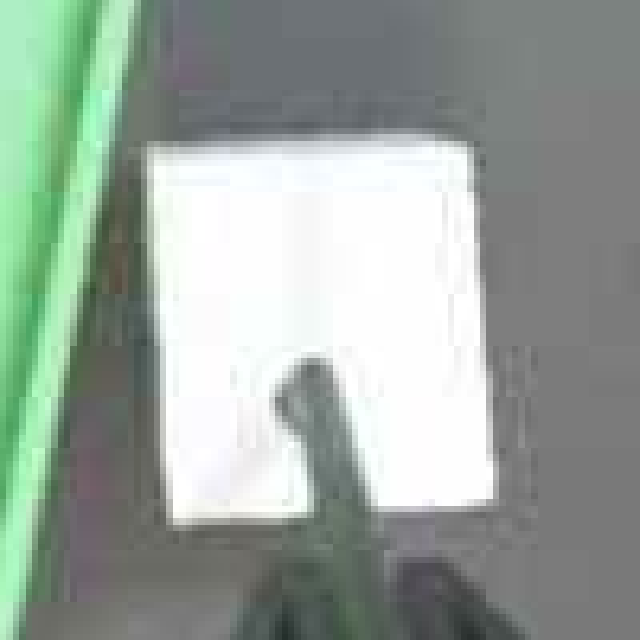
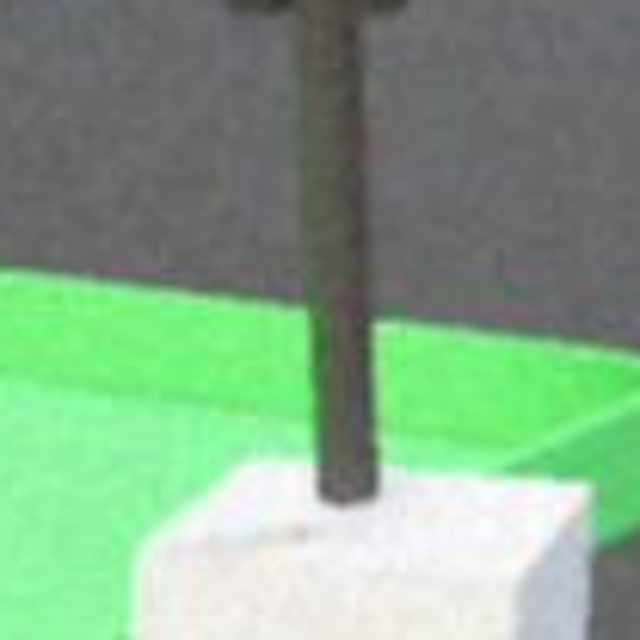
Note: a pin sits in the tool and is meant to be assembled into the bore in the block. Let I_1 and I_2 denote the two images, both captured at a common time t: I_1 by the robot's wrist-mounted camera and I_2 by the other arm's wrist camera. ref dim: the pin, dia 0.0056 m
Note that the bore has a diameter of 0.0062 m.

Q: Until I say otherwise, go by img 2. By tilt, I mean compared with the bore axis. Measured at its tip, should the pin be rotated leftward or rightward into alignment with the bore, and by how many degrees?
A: Leftward, 5°

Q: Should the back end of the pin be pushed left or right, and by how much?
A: Right, 5°

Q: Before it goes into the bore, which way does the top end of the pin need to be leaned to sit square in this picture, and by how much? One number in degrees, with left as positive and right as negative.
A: -5°

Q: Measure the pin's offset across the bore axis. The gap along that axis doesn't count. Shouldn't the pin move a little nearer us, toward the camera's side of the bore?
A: Yes

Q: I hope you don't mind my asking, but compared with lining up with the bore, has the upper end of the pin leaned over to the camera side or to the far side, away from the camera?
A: Camera side

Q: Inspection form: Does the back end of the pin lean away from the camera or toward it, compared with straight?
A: The back end leans 8° toward the camera.

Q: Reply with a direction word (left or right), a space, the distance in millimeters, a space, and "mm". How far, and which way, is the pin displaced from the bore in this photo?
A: right 1.2 mm
